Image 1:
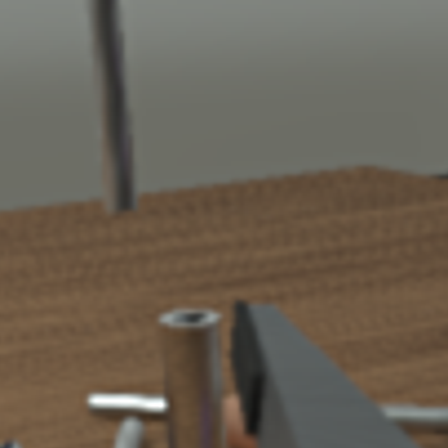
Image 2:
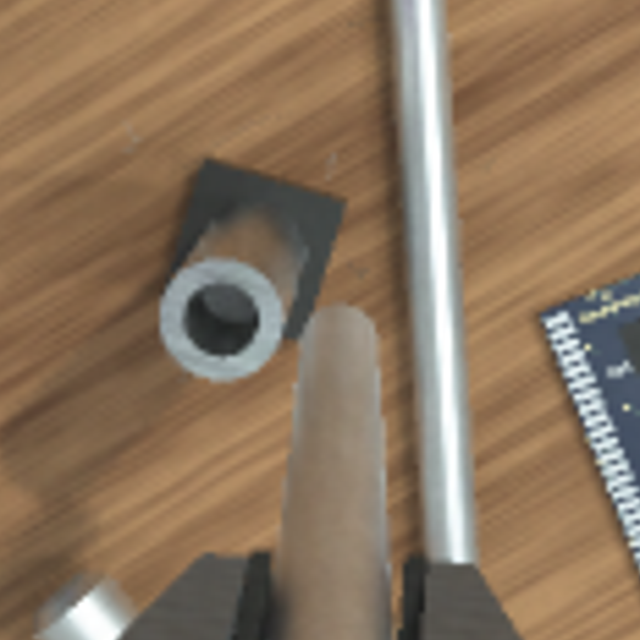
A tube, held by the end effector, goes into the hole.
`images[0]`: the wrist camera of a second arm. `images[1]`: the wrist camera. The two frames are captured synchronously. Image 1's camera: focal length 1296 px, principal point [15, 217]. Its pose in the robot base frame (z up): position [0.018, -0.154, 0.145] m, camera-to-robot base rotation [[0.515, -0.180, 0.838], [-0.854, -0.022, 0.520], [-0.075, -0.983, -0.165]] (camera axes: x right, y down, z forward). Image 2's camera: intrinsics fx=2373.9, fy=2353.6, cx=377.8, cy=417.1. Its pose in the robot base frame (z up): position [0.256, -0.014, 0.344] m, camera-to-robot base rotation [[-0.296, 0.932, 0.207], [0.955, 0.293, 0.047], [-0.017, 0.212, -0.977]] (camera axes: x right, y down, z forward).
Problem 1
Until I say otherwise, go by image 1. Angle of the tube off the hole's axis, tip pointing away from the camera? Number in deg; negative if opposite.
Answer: 0
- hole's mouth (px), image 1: [189, 317]
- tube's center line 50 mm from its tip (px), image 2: [336, 444]
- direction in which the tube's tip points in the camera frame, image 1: [0.10, 0.98, 0.16]
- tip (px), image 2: [339, 341]
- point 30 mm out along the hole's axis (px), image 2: [198, 367]
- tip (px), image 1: [121, 209]
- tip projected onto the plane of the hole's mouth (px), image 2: [347, 298]
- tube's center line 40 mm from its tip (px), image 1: [107, 46]
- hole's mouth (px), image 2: [221, 319]
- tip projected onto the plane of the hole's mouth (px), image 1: [128, 321]
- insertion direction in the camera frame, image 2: [0.02, -0.21, 0.98]
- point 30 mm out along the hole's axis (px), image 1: [183, 199]
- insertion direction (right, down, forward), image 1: [0.07, 0.98, 0.16]
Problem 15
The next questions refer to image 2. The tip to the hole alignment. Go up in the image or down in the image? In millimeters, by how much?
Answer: down, 2.6 mm
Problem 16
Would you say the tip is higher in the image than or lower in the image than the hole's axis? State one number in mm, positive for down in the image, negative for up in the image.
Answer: -2.6
